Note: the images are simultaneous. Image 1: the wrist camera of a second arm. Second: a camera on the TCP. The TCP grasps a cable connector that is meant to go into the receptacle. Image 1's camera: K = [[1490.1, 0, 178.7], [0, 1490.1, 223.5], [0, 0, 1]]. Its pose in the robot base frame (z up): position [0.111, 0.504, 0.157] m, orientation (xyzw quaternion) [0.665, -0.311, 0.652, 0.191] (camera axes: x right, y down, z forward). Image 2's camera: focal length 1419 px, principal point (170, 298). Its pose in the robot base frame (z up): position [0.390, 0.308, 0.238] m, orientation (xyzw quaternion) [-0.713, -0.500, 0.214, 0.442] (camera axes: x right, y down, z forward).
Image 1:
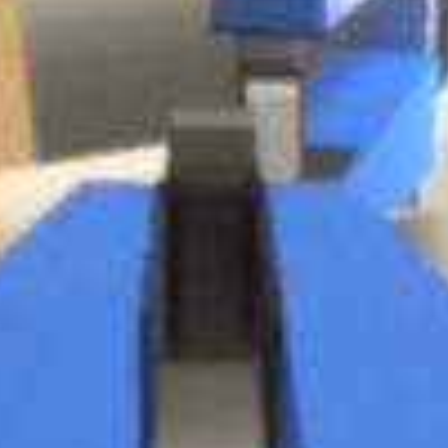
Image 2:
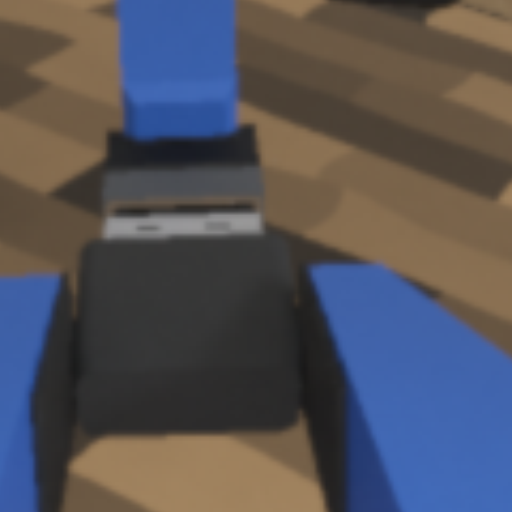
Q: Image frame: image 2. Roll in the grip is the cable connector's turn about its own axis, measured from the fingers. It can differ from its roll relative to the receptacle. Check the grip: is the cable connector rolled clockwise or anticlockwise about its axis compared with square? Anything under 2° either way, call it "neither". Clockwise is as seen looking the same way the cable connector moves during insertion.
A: neither

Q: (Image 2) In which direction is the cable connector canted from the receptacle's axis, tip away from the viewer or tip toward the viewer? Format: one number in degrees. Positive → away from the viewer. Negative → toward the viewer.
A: 0

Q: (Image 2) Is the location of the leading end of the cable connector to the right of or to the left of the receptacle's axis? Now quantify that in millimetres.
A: 0 mm

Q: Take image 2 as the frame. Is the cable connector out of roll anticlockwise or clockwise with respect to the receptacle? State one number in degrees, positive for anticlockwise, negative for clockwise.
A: 0

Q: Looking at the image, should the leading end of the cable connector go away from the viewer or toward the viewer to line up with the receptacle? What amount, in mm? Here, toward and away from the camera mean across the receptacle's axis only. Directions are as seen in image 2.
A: Away, 7 mm

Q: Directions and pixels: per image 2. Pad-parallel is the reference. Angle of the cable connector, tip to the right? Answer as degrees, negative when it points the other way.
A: 0

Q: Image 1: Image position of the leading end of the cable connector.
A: (271, 166)

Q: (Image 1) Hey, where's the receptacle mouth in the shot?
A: (212, 201)

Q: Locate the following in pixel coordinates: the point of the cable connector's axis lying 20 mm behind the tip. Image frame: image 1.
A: (267, 127)

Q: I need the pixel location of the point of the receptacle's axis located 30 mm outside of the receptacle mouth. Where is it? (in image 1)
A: (214, 135)

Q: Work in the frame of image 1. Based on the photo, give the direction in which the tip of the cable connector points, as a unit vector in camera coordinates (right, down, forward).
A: [-0.03, 0.31, -0.95]

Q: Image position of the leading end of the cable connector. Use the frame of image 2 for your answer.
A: (183, 237)

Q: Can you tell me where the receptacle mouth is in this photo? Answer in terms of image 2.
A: (184, 227)

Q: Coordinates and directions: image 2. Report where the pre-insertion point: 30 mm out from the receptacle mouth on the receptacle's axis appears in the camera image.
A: (189, 349)

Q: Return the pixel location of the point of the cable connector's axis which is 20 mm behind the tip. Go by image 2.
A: (186, 324)

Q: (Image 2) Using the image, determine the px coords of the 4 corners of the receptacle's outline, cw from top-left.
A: (113, 207), (254, 202), (255, 246), (116, 251)

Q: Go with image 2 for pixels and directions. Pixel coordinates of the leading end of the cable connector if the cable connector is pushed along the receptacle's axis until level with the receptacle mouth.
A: (181, 178)

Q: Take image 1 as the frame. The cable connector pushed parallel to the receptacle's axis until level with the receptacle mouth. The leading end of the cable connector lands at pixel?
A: (275, 204)

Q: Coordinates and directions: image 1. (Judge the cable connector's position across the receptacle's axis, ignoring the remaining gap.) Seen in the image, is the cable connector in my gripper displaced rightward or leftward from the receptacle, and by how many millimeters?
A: Rightward, 7 mm

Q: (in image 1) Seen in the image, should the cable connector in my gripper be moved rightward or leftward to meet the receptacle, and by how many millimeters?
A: Leftward, 7 mm
